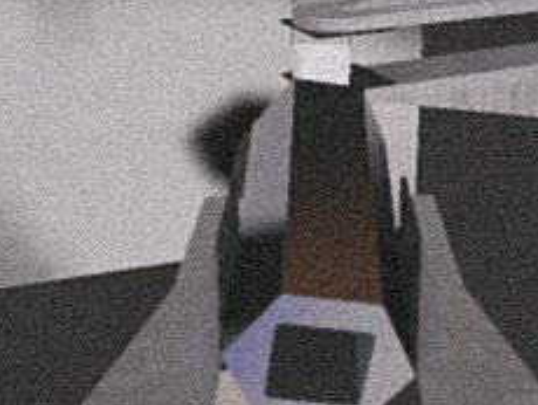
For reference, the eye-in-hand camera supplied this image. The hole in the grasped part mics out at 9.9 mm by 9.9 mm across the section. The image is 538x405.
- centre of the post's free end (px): (321, 73)
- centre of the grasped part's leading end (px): (319, 132)
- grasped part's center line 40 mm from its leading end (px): (319, 320)
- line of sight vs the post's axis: 15 degrees
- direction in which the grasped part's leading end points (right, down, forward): [-0.03, -0.46, 0.89]
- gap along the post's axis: 23.5 mm
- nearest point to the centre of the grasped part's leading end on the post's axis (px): (321, 117)
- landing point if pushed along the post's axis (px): (319, 87)
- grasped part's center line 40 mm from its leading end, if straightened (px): (319, 261)

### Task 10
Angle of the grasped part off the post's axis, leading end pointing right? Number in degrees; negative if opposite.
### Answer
0

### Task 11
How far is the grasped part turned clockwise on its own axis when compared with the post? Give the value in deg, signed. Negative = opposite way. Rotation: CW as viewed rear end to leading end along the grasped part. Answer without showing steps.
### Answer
9

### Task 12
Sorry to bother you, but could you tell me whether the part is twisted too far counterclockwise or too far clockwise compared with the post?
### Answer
Clockwise

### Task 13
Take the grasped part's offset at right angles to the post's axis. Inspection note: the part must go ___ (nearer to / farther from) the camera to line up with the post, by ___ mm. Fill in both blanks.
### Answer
Nearer to, 2.4 mm

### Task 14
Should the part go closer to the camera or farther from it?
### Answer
Closer

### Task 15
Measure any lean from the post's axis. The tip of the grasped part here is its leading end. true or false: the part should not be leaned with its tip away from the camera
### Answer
false

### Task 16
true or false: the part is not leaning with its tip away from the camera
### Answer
true
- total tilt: 10 degrees
